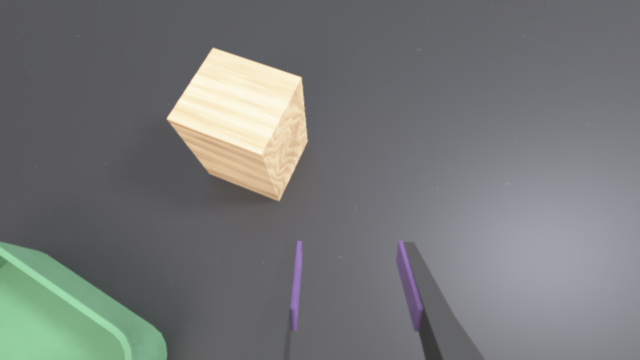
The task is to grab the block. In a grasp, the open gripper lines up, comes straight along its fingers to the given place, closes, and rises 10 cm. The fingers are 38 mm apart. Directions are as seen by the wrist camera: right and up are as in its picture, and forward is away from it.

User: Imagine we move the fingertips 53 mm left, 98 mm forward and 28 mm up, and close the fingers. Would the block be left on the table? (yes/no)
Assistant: yes
